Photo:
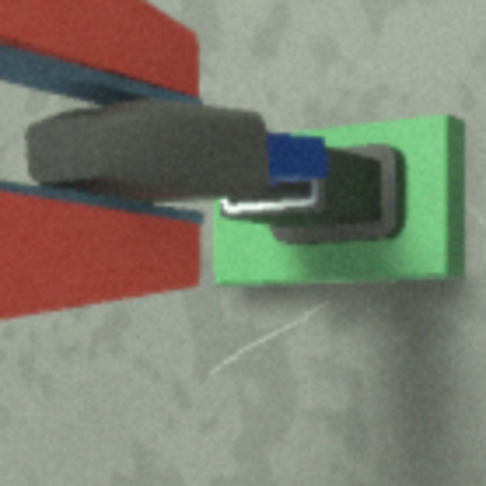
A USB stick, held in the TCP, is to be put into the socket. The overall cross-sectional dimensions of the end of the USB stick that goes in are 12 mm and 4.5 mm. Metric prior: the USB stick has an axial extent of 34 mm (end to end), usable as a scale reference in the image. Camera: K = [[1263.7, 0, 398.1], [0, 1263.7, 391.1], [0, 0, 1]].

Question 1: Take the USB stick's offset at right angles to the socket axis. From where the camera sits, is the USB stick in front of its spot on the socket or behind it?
in front

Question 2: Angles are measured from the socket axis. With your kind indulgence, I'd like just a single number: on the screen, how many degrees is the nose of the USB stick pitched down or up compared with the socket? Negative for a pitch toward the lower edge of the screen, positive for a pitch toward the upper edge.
+5.6°

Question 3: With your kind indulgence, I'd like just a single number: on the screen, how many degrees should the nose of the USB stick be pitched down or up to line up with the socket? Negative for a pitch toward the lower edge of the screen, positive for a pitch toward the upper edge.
-5.6°

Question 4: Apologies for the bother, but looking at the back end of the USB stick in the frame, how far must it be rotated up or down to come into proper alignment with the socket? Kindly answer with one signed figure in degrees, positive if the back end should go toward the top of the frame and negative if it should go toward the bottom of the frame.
+5.6°

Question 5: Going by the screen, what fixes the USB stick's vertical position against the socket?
Bring it lower

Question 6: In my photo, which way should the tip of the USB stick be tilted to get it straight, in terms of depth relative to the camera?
Toward the camera

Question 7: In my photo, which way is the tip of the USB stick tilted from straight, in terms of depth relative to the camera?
Away from the camera
